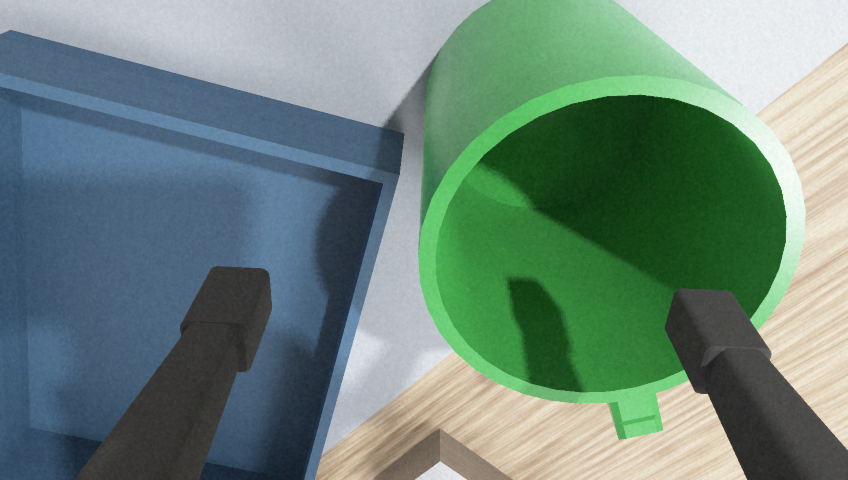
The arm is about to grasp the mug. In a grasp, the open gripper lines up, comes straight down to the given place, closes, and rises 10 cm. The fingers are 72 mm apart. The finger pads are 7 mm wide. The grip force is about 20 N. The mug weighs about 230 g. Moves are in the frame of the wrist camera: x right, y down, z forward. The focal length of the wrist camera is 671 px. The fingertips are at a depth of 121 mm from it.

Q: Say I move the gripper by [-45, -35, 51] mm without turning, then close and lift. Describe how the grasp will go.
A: A finger hits the mug on the way in.

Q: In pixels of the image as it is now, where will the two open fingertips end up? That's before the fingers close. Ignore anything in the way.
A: [142, 139] and [422, 153]

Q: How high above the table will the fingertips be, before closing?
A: 53 mm

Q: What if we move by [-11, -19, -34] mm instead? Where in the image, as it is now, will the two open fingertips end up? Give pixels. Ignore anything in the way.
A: [126, 166] and [675, 193]
